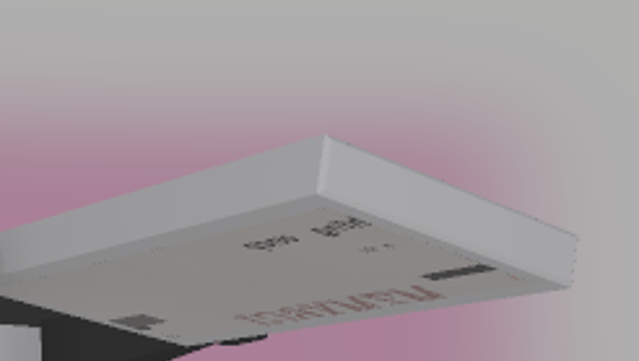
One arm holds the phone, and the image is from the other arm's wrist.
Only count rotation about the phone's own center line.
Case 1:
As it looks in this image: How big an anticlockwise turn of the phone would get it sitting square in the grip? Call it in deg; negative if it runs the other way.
10

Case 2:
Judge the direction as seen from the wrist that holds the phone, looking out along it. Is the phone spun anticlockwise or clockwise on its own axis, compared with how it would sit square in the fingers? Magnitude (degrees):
anticlockwise, 10°

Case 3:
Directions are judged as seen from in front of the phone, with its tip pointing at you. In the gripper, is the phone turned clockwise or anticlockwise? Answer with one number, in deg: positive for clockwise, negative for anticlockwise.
10

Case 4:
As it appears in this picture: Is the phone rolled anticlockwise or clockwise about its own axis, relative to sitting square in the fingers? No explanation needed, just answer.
clockwise
